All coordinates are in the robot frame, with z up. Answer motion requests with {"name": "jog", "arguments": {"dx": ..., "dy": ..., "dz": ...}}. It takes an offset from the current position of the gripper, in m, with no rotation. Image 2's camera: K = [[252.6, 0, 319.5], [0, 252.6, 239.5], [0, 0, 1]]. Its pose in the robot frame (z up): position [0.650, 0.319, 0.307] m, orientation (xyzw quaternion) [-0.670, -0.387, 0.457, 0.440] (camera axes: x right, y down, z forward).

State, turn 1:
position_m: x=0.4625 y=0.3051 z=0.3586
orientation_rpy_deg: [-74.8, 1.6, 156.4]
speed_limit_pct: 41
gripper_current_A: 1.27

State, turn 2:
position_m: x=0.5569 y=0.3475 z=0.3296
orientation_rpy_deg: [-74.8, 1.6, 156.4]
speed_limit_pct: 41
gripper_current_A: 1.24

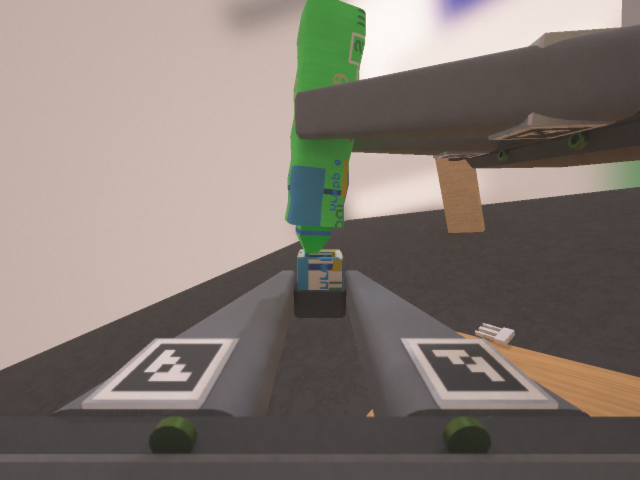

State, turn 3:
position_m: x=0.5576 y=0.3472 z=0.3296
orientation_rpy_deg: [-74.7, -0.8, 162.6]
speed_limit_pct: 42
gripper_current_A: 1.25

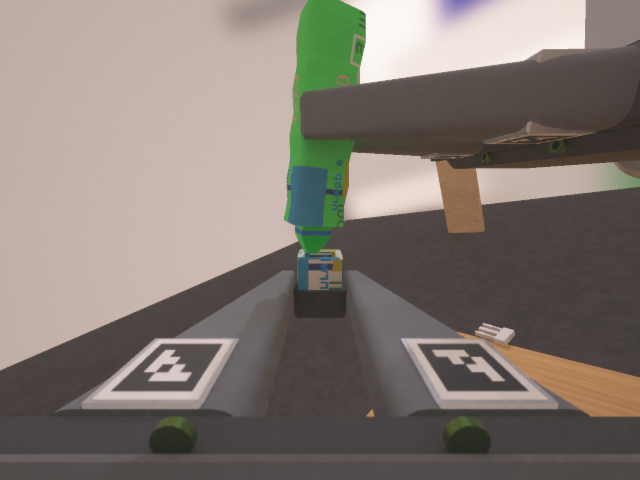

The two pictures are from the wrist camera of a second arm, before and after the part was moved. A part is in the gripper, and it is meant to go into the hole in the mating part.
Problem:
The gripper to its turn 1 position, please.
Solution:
{"name": "jog", "arguments": {"dx": -0.0951, "dy": -0.0421, "dz": 0.0290}}
